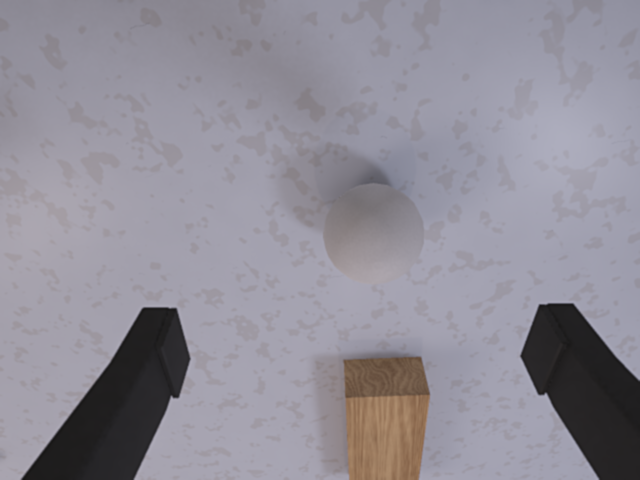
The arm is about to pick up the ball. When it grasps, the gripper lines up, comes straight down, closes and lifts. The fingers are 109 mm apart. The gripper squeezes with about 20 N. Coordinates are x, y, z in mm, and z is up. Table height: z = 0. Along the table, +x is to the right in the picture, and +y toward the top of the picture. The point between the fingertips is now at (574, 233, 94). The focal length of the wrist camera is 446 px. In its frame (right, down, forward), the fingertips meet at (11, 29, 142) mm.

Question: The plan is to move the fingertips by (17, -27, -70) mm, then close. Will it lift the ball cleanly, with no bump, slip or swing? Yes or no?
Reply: Yes
